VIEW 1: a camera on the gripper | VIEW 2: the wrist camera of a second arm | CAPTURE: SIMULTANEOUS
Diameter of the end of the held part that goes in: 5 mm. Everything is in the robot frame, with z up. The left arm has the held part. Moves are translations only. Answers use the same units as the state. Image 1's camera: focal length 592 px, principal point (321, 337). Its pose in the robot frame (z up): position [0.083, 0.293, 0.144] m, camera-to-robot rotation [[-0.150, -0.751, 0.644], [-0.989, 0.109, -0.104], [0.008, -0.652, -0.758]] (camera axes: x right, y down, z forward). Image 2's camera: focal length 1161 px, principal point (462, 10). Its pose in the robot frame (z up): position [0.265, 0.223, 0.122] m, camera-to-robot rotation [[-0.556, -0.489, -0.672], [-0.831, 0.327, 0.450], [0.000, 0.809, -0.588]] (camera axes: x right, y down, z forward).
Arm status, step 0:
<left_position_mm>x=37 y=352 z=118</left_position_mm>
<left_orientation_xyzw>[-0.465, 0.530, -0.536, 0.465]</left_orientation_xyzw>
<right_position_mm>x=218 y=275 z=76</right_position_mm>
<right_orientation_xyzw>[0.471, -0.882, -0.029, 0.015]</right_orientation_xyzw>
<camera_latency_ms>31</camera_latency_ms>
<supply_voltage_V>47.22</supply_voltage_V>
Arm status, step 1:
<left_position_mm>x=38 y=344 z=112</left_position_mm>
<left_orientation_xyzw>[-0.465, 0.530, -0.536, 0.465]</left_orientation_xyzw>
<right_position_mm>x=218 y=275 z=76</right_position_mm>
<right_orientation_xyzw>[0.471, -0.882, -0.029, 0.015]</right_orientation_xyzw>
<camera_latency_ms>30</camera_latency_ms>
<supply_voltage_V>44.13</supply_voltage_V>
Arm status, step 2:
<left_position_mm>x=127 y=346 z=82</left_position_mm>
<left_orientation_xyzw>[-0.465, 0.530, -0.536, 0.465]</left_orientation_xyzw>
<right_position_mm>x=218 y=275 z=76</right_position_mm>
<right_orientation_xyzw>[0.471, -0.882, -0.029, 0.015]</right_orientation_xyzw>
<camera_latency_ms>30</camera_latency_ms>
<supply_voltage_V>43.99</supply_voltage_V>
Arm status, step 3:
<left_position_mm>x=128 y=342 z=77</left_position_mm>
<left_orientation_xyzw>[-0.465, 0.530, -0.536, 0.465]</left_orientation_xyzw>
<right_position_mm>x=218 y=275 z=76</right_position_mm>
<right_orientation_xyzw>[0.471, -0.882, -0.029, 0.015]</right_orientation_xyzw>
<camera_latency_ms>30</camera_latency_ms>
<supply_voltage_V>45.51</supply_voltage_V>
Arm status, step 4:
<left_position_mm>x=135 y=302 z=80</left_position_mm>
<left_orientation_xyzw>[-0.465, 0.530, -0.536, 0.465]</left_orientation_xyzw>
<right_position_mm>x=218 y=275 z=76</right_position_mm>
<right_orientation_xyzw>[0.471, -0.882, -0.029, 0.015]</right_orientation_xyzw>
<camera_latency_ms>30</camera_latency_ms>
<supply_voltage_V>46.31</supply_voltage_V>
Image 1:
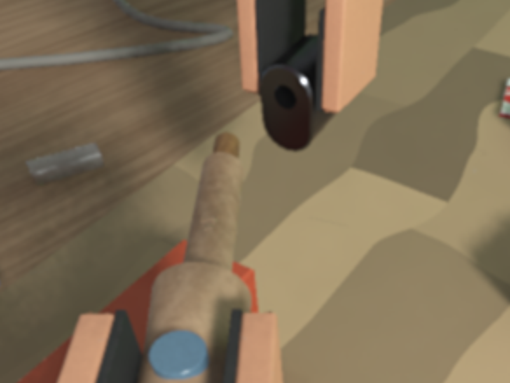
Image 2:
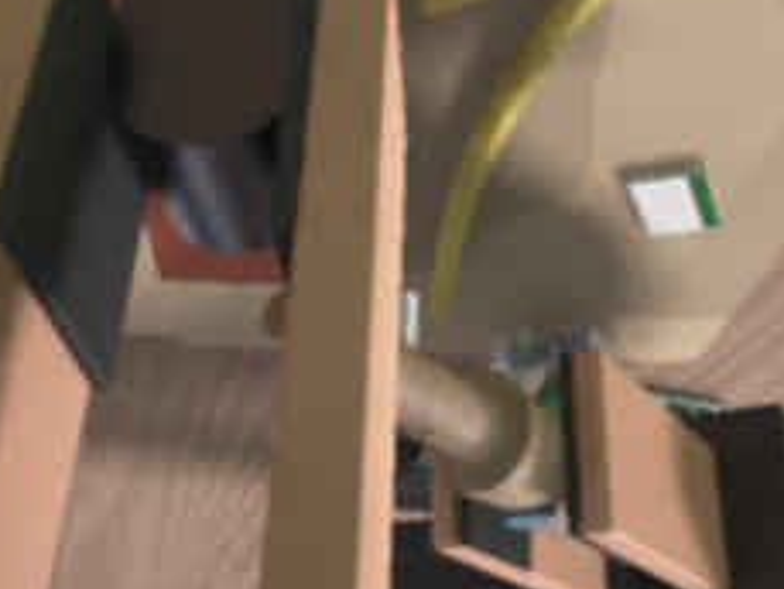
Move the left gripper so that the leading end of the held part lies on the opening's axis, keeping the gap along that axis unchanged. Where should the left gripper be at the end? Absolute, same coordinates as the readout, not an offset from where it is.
x=135 y=302 z=78
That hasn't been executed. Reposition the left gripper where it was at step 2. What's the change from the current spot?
x=-8 y=44 z=2
